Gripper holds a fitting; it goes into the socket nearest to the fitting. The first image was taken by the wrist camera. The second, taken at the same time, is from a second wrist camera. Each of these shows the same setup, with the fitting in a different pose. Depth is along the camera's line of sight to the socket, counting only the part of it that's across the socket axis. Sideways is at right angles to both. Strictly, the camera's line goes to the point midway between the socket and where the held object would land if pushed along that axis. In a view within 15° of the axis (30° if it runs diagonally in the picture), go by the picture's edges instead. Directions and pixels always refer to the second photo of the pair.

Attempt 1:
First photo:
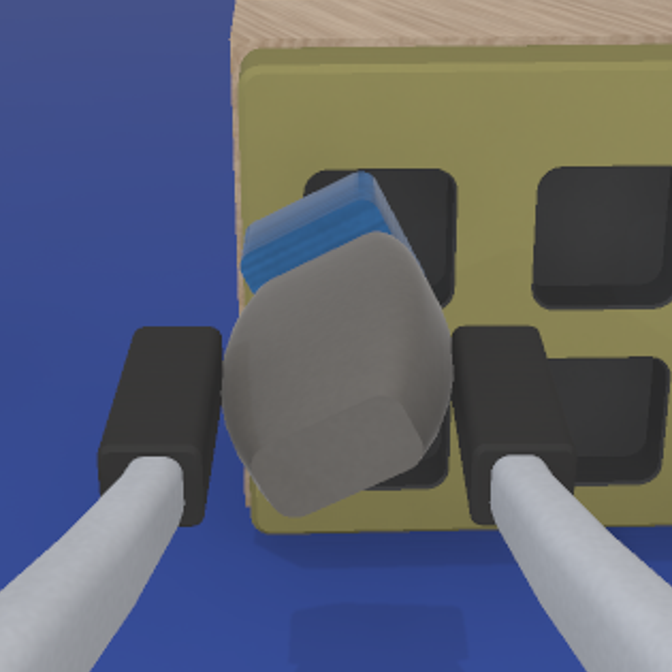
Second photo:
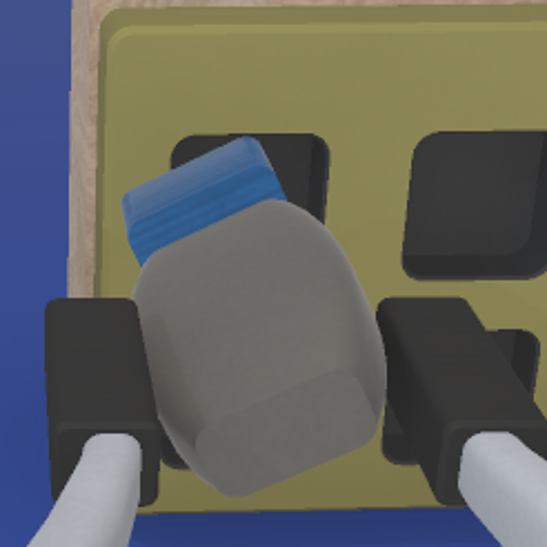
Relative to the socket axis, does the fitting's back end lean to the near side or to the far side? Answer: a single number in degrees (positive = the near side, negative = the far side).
0
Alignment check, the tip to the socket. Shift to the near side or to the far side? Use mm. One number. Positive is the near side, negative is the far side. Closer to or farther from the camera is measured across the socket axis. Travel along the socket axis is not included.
-5
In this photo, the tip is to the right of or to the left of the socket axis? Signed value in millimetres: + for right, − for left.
-4
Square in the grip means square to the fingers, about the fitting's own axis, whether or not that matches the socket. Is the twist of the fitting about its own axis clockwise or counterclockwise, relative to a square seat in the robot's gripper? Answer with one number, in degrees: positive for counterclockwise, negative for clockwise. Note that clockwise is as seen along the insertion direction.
27
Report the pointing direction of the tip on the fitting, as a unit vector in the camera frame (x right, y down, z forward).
[-0.01, -0.43, 0.90]

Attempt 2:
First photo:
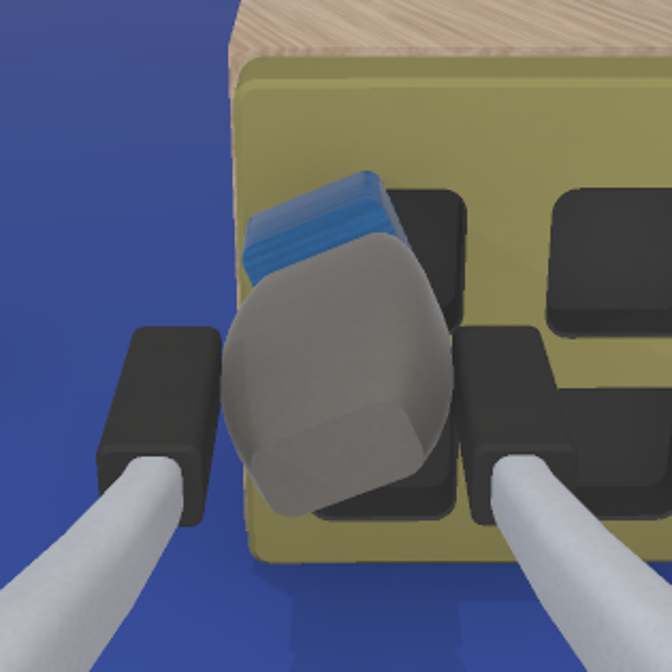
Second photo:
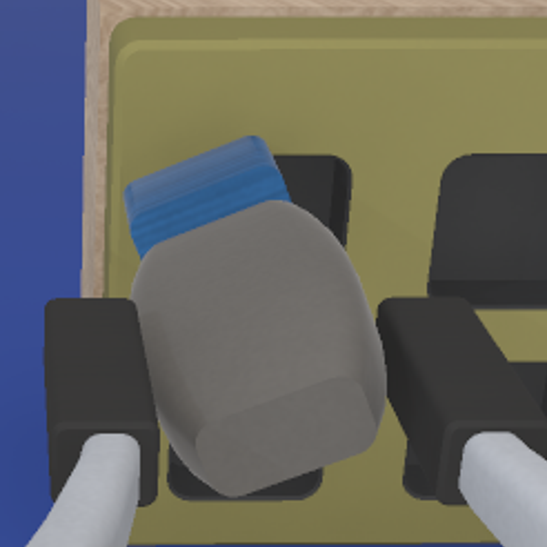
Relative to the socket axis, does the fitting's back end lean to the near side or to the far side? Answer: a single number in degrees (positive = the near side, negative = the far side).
0
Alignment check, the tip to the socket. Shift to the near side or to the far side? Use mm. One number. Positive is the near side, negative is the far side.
-4
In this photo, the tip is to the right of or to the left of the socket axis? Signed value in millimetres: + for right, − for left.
-5
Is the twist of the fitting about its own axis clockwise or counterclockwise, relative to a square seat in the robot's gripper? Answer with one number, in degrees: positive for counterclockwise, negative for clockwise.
23
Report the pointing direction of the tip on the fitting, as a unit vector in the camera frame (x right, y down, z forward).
[-0.01, -0.44, 0.90]

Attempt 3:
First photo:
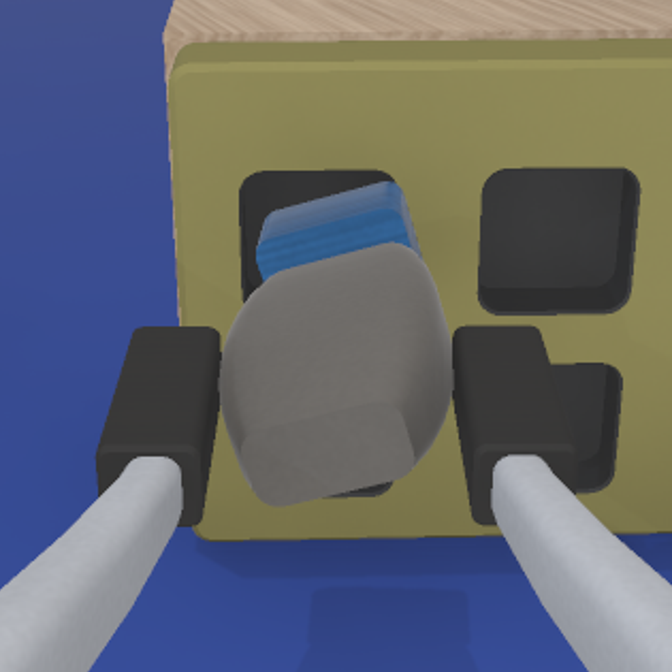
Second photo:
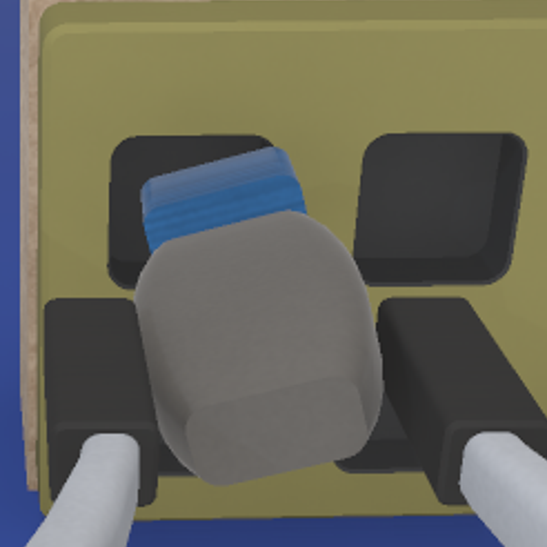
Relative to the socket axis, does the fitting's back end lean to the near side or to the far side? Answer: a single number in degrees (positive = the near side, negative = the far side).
3
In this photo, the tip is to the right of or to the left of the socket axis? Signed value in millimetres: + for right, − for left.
3
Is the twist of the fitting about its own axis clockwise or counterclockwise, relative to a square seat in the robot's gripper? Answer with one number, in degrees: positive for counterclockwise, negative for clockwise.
16
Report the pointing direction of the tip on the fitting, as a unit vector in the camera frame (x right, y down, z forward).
[0.04, -0.42, 0.91]

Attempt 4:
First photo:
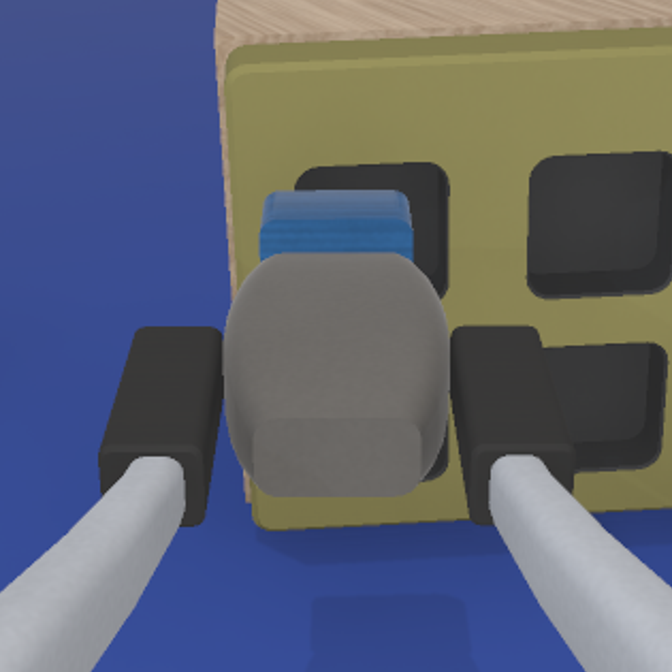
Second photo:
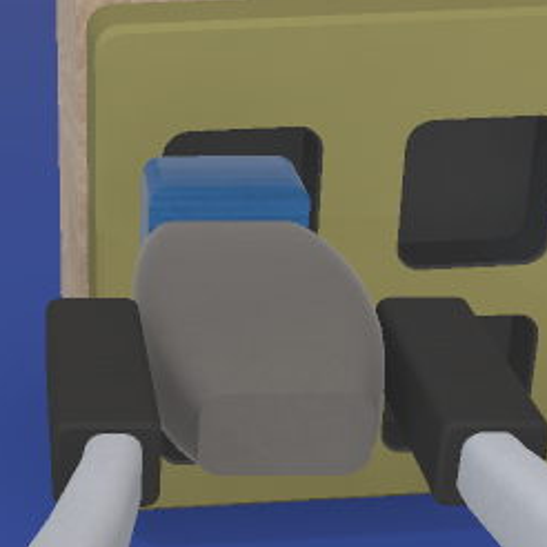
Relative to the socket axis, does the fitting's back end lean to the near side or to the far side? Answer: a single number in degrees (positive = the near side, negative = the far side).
2
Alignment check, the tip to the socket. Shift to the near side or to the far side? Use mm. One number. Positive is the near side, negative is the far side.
-4
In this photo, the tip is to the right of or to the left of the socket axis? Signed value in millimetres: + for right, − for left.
-4
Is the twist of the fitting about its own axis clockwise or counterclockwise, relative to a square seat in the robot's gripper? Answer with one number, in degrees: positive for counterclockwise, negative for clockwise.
0
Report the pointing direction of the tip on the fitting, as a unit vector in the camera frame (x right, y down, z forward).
[-0.01, -0.43, 0.90]
